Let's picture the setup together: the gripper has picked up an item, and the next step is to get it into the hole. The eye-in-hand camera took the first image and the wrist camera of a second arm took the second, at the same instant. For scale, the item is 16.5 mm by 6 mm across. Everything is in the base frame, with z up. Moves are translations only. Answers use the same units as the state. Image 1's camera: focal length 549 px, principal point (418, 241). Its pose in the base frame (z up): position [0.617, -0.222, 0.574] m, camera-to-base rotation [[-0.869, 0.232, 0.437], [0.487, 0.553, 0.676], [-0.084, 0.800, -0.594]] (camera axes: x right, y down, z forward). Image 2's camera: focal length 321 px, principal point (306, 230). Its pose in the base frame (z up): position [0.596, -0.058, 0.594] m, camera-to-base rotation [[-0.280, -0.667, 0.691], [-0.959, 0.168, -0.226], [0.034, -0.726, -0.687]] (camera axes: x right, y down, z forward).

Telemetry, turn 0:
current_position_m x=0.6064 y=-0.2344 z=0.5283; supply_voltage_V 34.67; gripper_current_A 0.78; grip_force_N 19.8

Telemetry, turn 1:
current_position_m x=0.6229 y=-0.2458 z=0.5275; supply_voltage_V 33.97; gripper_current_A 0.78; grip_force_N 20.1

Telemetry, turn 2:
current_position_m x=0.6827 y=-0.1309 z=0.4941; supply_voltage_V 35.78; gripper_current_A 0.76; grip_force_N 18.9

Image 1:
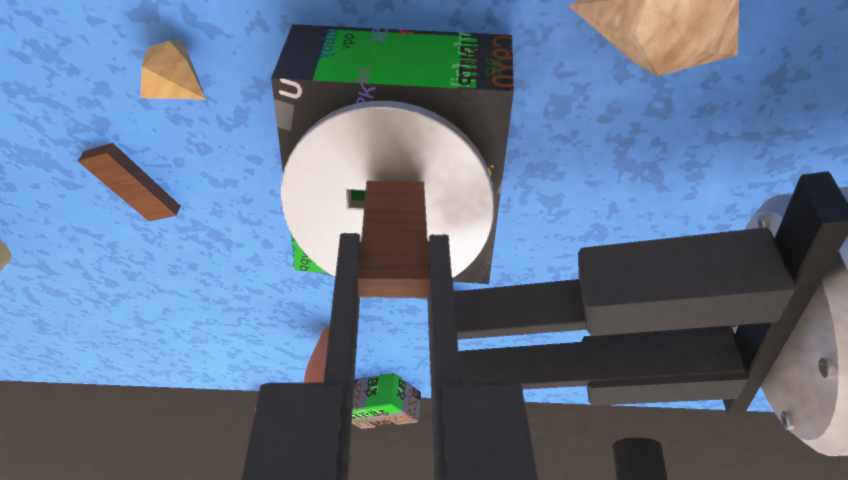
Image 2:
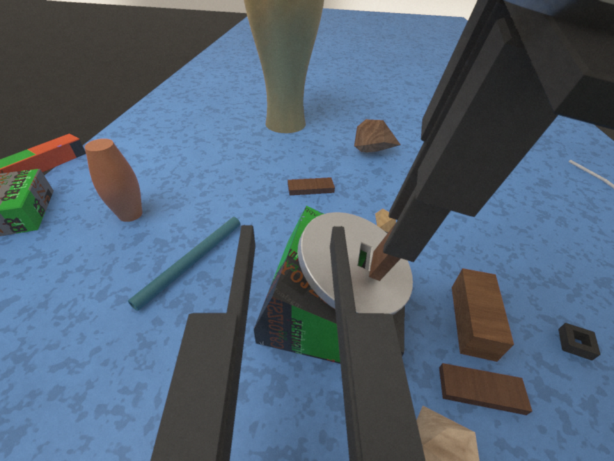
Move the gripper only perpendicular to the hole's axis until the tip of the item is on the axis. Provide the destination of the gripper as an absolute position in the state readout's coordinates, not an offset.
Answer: x=0.6907 y=-0.1292 z=0.4960
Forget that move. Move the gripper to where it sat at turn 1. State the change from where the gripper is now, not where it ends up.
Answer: x=-0.0598 y=-0.1149 z=0.0334
